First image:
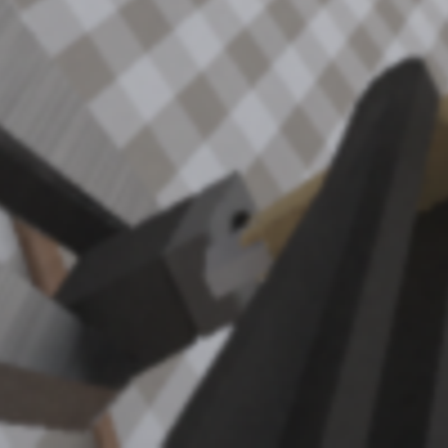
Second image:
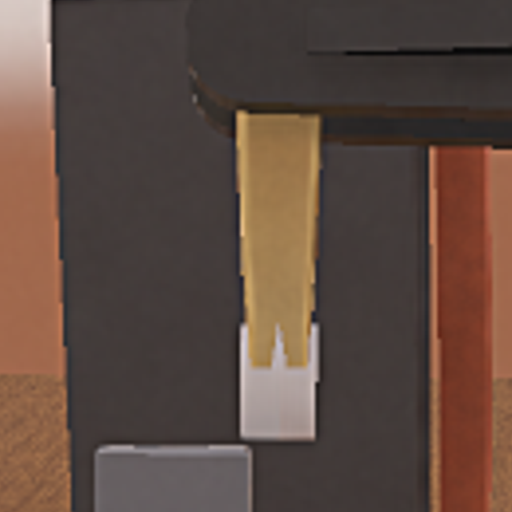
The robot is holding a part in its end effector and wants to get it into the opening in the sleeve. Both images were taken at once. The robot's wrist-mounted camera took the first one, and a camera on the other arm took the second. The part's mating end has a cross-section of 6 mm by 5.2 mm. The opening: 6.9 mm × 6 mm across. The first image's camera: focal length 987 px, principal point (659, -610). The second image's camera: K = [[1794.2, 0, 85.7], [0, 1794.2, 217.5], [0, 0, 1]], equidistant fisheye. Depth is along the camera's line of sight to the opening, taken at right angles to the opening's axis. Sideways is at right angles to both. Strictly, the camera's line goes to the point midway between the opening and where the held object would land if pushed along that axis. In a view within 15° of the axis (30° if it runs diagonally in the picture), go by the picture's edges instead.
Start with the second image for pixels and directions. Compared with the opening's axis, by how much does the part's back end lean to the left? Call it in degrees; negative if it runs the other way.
0

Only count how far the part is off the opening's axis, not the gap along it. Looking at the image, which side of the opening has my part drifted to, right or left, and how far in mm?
Right, 7.1 mm

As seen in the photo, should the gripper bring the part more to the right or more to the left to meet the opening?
It should bring it more to the left.

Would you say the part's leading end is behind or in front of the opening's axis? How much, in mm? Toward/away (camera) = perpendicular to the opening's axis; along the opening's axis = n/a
2.2 mm in front

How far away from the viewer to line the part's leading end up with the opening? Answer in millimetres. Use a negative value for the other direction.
2.2
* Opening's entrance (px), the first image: (243, 239)
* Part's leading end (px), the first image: (218, 269)
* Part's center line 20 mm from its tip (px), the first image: (368, 187)
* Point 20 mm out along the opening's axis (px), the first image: (385, 162)
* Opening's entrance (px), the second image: (176, 446)
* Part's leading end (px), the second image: (277, 438)
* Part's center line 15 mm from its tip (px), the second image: (278, 223)
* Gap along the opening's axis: 0.6 mm
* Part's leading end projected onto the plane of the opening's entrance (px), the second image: (277, 447)
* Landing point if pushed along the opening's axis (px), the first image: (213, 271)

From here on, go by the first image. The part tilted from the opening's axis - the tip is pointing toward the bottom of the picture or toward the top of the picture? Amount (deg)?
0°
